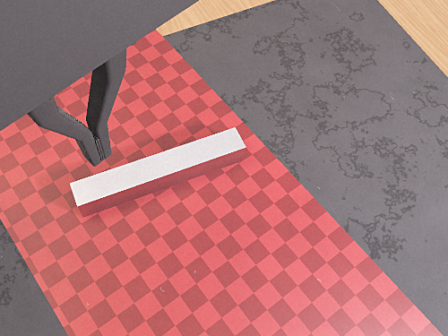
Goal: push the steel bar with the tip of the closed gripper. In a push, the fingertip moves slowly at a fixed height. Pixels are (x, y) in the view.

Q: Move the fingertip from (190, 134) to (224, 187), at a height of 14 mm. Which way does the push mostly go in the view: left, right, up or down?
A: down

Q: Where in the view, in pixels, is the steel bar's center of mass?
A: (160, 171)

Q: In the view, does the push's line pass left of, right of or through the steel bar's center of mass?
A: Right of it

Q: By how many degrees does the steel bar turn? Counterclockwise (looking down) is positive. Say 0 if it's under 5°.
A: -32
